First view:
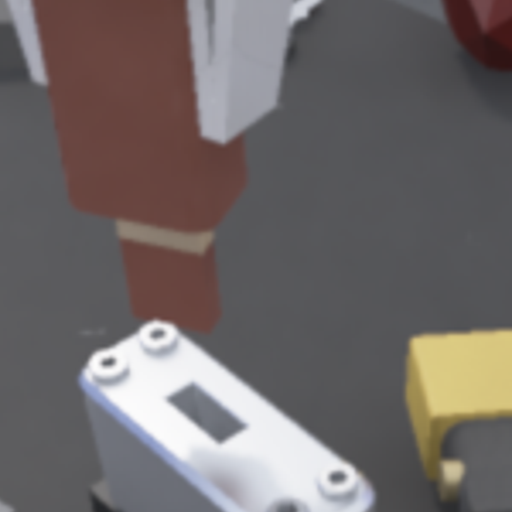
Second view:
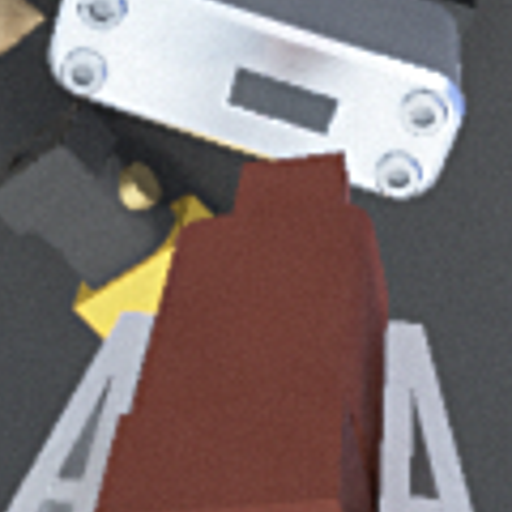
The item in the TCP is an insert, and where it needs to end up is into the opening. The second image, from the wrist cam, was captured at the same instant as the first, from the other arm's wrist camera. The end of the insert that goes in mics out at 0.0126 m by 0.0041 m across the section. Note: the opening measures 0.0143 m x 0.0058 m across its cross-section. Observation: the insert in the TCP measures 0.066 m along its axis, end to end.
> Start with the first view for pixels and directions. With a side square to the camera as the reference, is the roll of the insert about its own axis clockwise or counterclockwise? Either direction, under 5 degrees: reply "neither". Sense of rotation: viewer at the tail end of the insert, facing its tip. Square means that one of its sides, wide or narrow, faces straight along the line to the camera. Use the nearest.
clockwise
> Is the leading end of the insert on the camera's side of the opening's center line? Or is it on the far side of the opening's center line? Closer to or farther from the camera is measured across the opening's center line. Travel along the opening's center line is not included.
far side
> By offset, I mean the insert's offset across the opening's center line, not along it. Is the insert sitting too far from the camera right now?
Yes
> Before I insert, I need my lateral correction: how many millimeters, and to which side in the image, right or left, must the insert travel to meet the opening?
1.8 mm, right
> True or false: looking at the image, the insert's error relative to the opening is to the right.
False
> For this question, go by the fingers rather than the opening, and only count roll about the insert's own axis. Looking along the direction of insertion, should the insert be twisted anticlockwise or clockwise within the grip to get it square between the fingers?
clockwise
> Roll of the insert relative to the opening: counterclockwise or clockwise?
counterclockwise
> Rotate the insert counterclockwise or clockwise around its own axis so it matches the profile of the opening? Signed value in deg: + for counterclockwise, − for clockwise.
-29
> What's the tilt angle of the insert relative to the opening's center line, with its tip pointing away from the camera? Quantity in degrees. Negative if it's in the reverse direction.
-2
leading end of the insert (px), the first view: (177, 318)
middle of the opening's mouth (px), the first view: (205, 411)
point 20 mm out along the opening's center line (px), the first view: (188, 310)
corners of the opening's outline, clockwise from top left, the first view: (163, 397), (192, 380), (249, 426), (219, 444)
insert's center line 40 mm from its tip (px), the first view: (141, 61)
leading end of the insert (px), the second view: (297, 169)
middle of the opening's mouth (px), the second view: (282, 103)
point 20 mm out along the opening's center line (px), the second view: (267, 175)
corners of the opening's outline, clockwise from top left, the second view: (237, 67), (340, 101), (326, 137), (224, 104)
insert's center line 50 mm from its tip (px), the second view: (257, 452)
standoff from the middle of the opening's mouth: 16.5 mm
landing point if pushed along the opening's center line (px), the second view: (306, 110)
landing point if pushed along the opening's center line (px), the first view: (192, 401)
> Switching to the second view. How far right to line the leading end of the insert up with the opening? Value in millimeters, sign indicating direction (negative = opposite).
-3.4
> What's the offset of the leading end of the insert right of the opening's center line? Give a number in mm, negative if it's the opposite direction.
3.4
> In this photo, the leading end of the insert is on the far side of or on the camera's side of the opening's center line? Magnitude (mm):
far side, 0.4 mm
